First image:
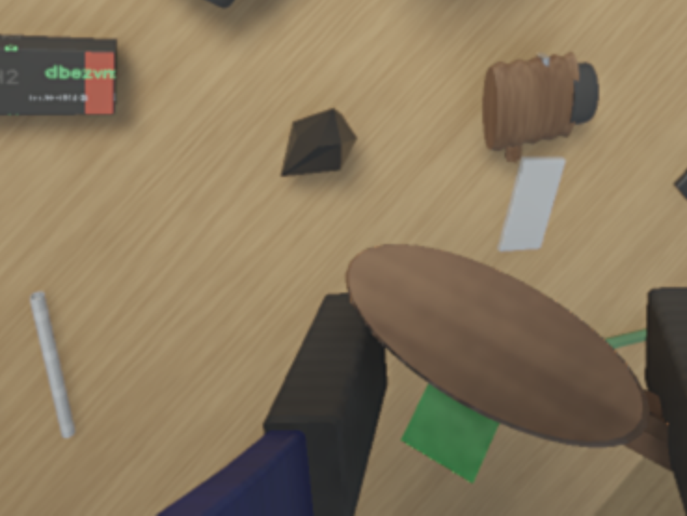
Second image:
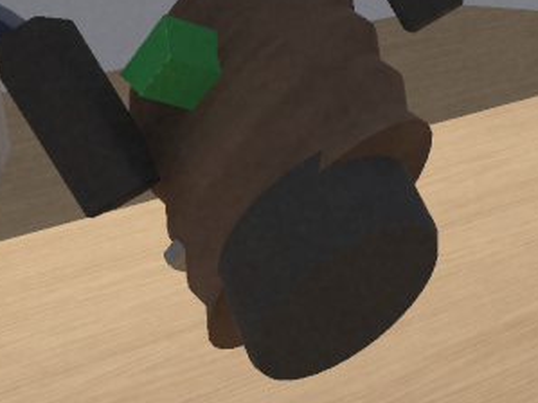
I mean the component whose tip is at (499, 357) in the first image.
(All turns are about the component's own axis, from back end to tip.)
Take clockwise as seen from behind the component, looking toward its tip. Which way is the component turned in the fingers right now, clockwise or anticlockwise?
Clockwise
